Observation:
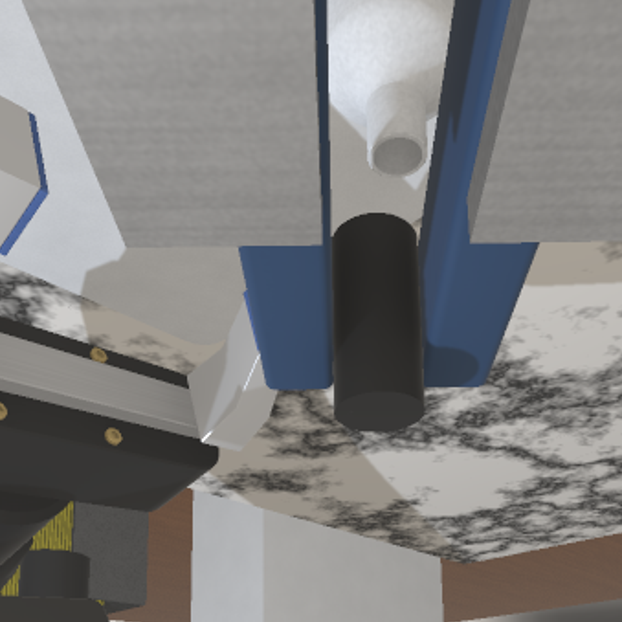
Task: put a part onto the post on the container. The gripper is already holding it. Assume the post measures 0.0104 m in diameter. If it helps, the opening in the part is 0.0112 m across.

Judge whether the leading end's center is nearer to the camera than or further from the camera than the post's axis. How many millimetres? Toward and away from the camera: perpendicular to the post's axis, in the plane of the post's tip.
further, 0.5 mm
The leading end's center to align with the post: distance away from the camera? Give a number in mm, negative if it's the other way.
-0.5
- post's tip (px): (397, 156)
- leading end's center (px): (374, 241)
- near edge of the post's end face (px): (397, 133)
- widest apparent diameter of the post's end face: 60 px
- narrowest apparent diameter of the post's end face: 45 px
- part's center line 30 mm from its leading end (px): (379, 404)
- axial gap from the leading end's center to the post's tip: 15.8 mm
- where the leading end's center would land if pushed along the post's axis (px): (371, 160)
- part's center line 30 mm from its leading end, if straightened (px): (379, 406)
